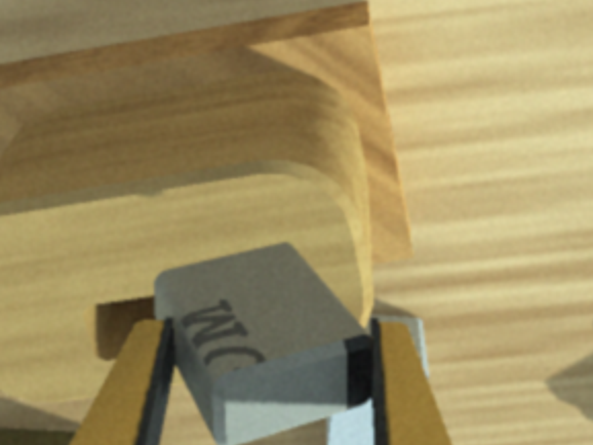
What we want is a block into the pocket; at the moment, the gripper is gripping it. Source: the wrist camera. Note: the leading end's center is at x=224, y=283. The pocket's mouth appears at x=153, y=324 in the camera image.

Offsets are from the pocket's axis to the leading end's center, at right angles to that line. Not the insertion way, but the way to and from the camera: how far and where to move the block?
18.1 mm farther from the camera
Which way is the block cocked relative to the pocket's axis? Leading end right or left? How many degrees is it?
24° left
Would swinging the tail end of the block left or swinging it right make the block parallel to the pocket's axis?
Left
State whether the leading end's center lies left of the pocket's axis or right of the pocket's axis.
Right
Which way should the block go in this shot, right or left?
It should go left.
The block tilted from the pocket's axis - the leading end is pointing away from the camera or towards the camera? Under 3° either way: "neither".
Away
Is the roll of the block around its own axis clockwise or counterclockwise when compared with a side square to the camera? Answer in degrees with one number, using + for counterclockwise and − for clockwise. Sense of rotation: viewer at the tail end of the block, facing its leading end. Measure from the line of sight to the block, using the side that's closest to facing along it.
-28
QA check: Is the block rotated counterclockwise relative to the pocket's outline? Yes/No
No
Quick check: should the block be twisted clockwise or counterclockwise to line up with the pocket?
counterclockwise
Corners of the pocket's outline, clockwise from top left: x=79, y=306, x=212, y=286, x=226, y=343, x=96, y=362
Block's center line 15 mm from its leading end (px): x=269, y=348
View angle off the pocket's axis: 38°
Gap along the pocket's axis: 12.9 mm
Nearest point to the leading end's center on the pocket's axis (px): x=135, y=388
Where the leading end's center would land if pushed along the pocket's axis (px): x=234, y=226
